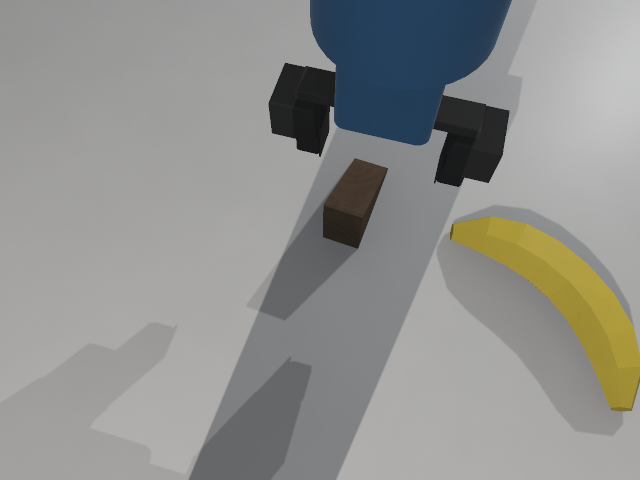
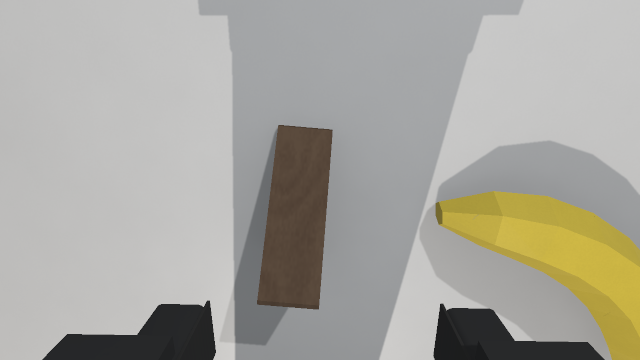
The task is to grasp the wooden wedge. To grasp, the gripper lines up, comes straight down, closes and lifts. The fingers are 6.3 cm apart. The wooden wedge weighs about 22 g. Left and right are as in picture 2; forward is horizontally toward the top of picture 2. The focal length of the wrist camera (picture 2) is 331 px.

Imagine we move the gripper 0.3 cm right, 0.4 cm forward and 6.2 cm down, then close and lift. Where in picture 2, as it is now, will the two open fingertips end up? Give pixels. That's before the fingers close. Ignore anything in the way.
[263, 221] and [401, 222]

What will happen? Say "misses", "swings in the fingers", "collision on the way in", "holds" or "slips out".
holds
